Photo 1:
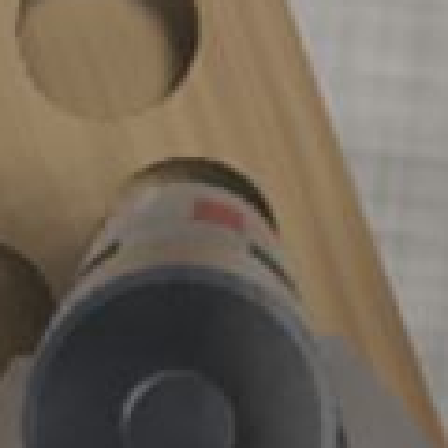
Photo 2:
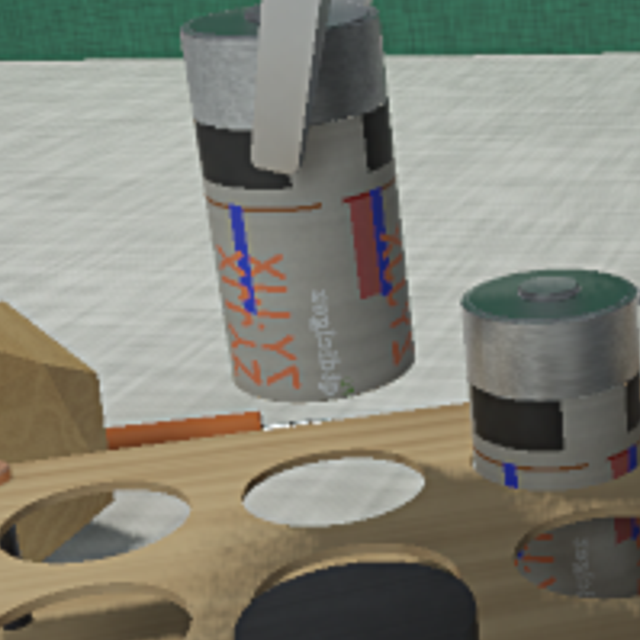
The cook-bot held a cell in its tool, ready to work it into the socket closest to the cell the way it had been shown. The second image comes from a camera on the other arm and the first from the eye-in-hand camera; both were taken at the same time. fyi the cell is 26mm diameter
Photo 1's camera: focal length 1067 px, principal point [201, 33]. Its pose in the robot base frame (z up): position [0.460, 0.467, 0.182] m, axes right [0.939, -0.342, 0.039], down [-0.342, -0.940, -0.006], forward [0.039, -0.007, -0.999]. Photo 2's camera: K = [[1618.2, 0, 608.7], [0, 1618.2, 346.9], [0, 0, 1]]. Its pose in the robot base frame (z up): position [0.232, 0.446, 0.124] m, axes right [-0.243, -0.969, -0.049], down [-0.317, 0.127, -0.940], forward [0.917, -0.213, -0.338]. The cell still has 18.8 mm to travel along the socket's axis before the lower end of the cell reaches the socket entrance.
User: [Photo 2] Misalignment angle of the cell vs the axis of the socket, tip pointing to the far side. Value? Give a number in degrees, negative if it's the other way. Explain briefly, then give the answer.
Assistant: Tip at [325, 367]
20 mm back along its center line: [308, 234]
If it were straight, that would be at [309, 232]
The difference has a component of 1.4 px to the near side
At about 1.87 px/mm, that's 1.4 / 1.87 = 0.7 mm
Its tail end leans asin(0.7 / 20) = 2° that way, so its tip points to the far side
Answer: 2
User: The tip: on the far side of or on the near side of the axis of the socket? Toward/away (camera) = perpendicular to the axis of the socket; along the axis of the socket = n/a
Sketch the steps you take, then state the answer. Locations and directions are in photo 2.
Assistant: Tip at [325, 367], socket at [334, 485]
Gap along the axis ≈ 18.8 mm
Pushed straight in, it lands at [338, 487]
Its miss has a component of 2.2 px to the near side
Scale that way ≈ 2.75 px/mm
Offset = 2.2 / 2.75 = 0.8 mm
Answer: near side
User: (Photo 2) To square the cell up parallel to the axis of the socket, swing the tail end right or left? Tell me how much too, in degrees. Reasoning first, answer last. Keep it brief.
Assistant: Tip at [325, 367]
20 mm back along its center line: [308, 234]
If it were straight, that would be at [309, 232]
The difference has a component of 1.7 px left
At about 7.32 px/mm, that's 1.7 / 7.32 = 0.2 mm
Its tail end leans asin(0.2 / 20) = 1° that way, so its tip points right
Answer: 1° right
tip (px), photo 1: [187, 283]
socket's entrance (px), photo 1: [187, 248]
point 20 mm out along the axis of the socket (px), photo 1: [192, 278]
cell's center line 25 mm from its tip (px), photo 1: [183, 337]
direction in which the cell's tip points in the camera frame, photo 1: [0.00, 0.01, 1.00]
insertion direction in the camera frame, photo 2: [0.05, 0.94, 0.34]
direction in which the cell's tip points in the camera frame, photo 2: [0.05, 0.93, 0.37]
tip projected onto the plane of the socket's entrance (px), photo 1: [183, 254]
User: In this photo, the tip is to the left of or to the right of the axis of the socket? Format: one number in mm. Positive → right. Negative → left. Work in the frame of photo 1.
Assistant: -0.6
